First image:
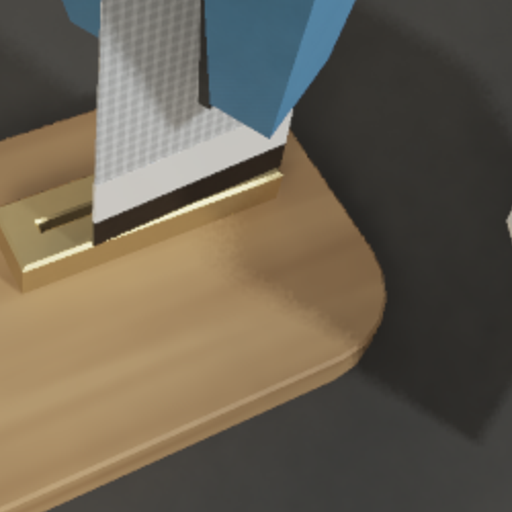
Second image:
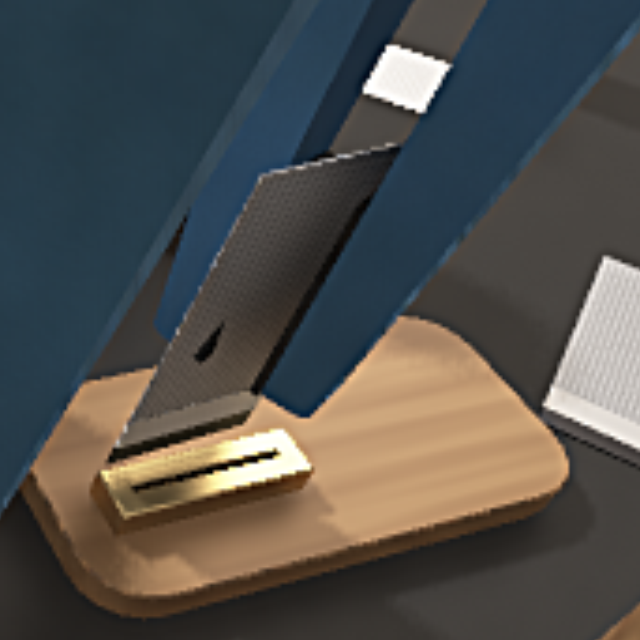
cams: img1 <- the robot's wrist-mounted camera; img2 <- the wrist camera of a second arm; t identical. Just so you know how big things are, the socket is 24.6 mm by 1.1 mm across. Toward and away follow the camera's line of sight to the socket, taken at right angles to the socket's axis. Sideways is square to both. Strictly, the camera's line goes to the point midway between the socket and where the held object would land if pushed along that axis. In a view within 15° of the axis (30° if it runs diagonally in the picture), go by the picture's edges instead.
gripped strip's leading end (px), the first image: (189, 203)
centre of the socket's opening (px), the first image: (141, 189)
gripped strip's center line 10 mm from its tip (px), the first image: (197, 142)
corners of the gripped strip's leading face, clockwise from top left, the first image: (95, 241), (274, 165), (276, 167), (98, 244)
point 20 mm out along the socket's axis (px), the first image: (161, 74)
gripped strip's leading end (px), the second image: (175, 443)
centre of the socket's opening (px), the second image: (207, 469)
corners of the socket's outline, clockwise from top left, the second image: (132, 484), (276, 449), (280, 455), (135, 490)
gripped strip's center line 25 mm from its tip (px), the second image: (244, 331)
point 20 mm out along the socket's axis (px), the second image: (257, 375)
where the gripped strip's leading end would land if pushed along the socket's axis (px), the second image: (172, 451)
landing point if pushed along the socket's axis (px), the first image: (187, 212)
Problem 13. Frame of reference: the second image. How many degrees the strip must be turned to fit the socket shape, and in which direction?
3.3° clockwise
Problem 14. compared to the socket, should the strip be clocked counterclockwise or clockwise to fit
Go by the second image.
clockwise
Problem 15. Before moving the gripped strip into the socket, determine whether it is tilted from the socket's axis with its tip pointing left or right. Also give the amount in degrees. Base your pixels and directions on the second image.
4.0 degrees left
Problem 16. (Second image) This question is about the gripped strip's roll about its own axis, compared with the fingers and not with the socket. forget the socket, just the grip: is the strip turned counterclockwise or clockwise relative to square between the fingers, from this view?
clockwise
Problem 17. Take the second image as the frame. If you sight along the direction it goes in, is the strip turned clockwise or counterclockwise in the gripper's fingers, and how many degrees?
Clockwise, 25.7 degrees
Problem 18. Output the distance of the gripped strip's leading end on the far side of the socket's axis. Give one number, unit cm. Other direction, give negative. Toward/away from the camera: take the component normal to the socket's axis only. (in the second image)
0.06
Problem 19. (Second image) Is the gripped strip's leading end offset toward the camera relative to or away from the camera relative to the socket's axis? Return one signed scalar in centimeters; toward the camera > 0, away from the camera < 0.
-0.06
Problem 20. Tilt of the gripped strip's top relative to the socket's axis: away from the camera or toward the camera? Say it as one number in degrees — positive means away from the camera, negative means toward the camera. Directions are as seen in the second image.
-3.3
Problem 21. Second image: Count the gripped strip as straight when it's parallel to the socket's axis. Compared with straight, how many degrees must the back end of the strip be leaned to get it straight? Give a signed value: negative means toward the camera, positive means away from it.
+3.3°
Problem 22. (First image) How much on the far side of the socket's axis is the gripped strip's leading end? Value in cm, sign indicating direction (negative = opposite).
-0.18
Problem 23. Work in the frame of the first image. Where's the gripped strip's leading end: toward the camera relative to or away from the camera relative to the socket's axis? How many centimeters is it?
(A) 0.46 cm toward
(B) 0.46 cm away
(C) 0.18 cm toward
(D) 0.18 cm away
C
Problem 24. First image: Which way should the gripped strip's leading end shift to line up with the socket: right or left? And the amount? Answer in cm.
0.54 cm left
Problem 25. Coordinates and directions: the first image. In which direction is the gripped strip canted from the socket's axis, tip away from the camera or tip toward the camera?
toward
